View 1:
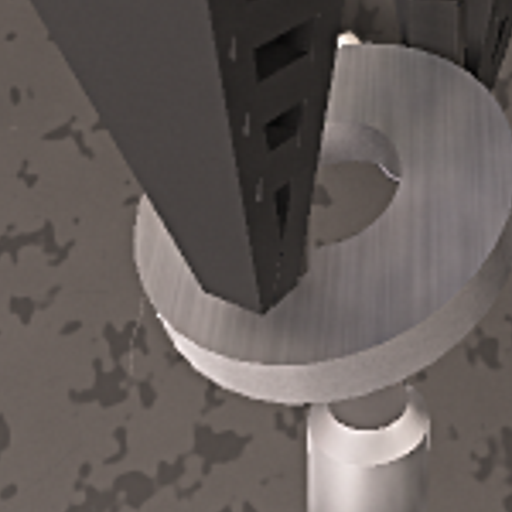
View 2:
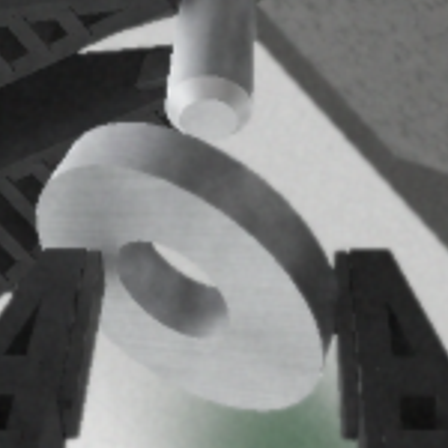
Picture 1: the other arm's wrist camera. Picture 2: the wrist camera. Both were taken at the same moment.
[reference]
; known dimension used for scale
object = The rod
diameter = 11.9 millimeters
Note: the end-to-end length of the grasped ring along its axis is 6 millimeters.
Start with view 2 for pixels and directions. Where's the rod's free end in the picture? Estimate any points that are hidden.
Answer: (208,120)

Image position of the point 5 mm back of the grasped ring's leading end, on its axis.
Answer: (174,282)

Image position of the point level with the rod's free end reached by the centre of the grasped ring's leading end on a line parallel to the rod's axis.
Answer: (207,104)

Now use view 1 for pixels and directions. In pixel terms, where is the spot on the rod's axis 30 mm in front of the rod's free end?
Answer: (366,119)

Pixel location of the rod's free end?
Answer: (368,400)

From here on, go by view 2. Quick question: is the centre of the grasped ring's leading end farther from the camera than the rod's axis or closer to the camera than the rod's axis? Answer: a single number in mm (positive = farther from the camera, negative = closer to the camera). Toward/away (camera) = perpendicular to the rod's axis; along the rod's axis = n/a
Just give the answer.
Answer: -3.1

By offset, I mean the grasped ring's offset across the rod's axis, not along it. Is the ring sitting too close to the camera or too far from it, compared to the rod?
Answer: Too close

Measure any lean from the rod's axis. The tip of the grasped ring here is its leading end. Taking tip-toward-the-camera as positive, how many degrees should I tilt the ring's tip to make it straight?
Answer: -3 degrees

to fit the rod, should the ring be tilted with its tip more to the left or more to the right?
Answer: left

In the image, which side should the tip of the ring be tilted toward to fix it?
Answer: Left

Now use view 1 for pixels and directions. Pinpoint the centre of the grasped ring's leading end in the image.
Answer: (339,221)

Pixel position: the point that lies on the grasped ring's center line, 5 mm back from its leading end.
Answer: (327,186)

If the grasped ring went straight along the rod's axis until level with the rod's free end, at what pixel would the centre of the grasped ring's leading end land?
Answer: (342,388)

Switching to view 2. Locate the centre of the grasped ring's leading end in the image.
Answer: (195,241)
